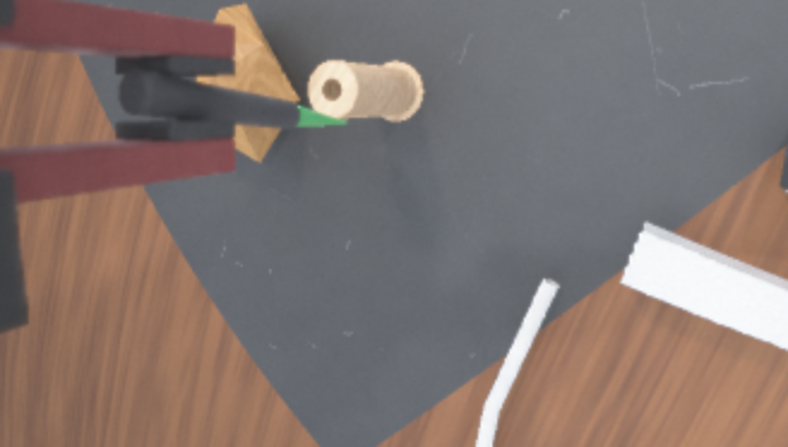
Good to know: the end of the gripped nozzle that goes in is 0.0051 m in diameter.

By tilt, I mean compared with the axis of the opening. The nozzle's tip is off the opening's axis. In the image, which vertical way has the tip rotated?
Down
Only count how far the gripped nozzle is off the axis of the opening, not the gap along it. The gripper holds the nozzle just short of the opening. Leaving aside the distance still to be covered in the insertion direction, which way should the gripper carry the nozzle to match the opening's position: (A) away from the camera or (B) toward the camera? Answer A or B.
A
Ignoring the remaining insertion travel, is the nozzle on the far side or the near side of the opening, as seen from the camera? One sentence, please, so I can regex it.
It is on the near side.
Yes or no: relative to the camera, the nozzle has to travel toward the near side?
No
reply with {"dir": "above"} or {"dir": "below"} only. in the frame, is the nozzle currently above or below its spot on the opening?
{"dir": "below"}
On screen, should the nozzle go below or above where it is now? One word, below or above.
above
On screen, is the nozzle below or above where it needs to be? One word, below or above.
below
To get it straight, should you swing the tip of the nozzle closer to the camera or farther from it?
closer
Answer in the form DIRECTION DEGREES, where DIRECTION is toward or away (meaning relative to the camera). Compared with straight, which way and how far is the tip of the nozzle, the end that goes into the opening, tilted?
away 11
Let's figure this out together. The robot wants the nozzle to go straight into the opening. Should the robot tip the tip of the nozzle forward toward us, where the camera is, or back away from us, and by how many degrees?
Forward toward us, 11 degrees.
